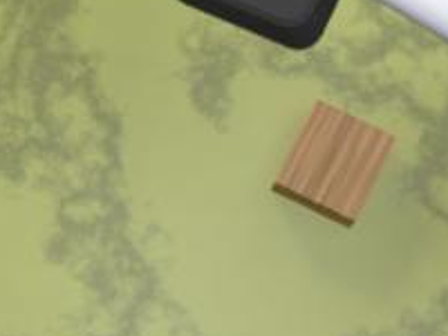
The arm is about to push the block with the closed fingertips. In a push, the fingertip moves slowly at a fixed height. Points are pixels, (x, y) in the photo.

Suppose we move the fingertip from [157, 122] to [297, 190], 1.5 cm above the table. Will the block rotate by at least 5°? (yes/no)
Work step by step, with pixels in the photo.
In the photo, it goes mostly right.
The center of mass is at [332, 164].
The push's line passes below the center of mass.
Pushing right, below the center of mass, turns it counterclockwise.
Answer: yes
